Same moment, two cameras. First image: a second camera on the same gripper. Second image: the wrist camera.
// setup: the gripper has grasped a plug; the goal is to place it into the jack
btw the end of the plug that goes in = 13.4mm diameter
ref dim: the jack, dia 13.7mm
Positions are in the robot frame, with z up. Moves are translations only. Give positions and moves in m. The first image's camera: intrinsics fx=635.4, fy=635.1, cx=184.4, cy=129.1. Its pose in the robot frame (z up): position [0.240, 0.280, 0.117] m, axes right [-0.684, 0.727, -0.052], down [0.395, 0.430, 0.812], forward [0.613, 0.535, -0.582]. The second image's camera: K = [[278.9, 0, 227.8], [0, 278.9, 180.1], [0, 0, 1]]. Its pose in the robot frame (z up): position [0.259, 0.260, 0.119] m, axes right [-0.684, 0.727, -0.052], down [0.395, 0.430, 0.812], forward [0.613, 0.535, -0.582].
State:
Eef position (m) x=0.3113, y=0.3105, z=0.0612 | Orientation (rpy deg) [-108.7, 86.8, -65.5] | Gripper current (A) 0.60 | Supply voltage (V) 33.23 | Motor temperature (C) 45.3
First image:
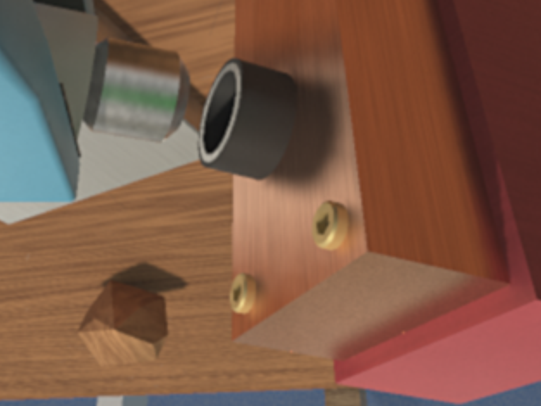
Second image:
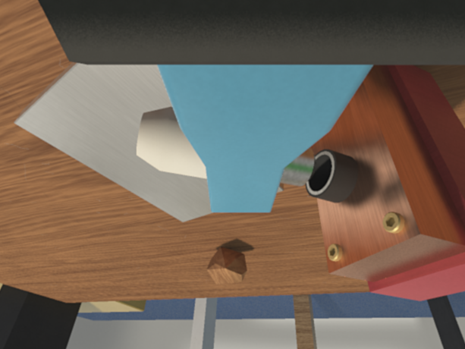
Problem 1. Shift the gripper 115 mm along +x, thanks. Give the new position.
x=0.4263, y=0.3105, z=0.0612
